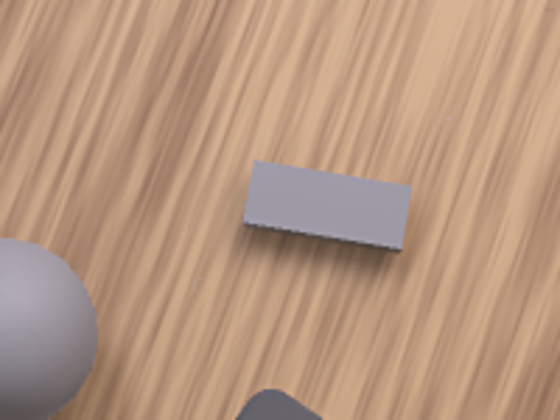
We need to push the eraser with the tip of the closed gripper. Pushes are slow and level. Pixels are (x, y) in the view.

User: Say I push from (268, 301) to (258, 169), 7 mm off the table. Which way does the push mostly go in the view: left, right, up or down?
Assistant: up

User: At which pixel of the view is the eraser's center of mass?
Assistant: (327, 206)

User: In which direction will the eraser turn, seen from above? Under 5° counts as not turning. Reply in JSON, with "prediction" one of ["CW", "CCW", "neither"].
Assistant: {"prediction": "CW"}
